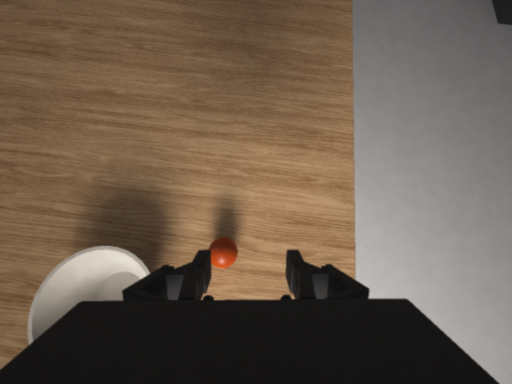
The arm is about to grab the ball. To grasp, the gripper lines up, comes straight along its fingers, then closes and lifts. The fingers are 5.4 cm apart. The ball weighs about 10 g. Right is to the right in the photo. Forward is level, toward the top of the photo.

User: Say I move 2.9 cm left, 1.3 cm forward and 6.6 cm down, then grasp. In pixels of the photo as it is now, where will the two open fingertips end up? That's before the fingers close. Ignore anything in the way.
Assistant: (196, 243) and (247, 243)

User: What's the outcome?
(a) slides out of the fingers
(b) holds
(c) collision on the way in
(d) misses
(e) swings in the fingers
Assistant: b
